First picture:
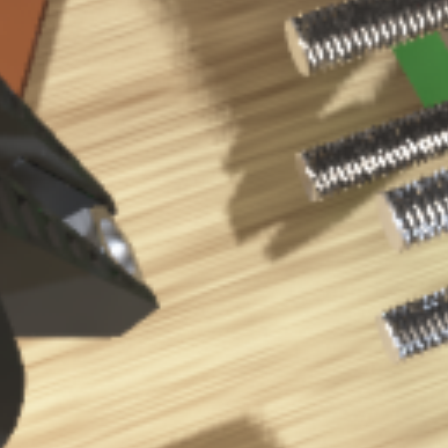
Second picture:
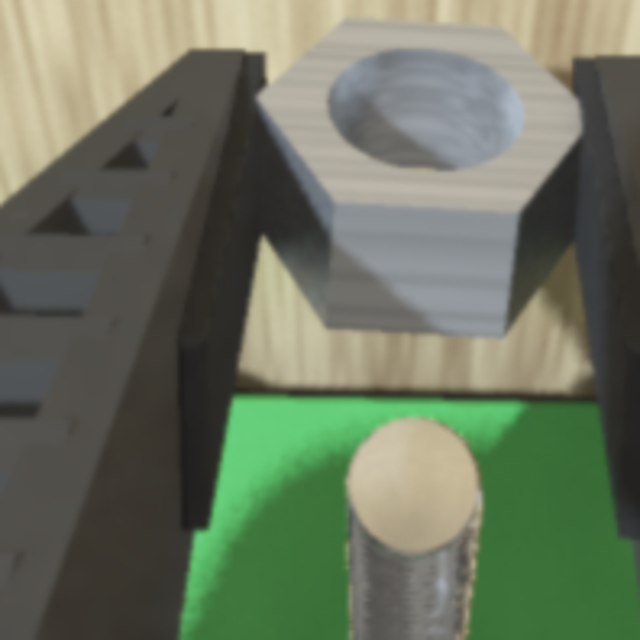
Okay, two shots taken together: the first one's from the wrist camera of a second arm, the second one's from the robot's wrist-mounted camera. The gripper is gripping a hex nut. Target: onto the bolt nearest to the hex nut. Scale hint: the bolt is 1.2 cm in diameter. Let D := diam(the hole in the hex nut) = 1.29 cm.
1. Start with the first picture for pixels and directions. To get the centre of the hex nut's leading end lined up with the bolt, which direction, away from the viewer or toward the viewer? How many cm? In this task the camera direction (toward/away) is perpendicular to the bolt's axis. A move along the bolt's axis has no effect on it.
0.0 cm

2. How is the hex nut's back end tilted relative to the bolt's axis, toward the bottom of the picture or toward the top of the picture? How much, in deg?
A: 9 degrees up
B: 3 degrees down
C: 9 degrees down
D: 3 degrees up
C

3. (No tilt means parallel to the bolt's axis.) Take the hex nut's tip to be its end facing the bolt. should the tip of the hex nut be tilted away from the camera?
yes

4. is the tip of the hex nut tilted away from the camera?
no

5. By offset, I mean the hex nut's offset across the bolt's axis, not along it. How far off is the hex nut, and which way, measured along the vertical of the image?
1 mm toward the bottom
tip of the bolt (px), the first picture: x=304, y=177
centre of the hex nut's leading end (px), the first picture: x=118, y=246
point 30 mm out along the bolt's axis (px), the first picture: x=176, y=222
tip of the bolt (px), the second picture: x=414, y=483
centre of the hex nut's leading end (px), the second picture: x=413, y=230
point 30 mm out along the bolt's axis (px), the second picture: x=420, y=323
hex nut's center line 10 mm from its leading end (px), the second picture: x=425, y=109
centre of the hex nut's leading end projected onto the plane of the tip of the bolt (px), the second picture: x=406, y=482
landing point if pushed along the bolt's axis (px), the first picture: x=306, y=180

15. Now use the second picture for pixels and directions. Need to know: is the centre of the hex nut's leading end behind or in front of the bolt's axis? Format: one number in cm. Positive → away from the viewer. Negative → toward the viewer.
0.0

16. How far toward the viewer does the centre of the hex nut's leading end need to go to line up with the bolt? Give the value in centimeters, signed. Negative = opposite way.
0.0

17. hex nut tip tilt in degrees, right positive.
-3

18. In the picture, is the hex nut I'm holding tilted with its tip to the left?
Yes
